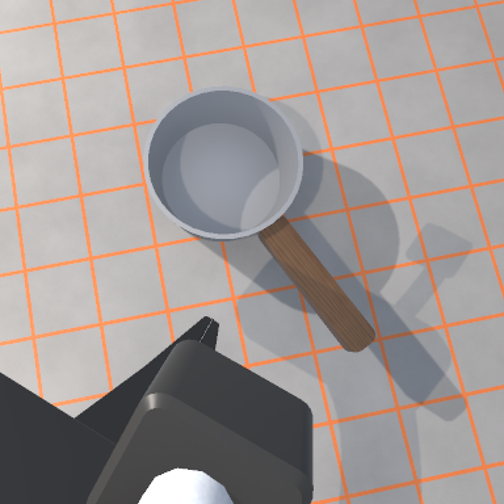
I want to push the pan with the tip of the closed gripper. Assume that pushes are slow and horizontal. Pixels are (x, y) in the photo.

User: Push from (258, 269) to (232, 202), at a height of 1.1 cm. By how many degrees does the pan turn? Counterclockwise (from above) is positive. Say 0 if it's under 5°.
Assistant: 0
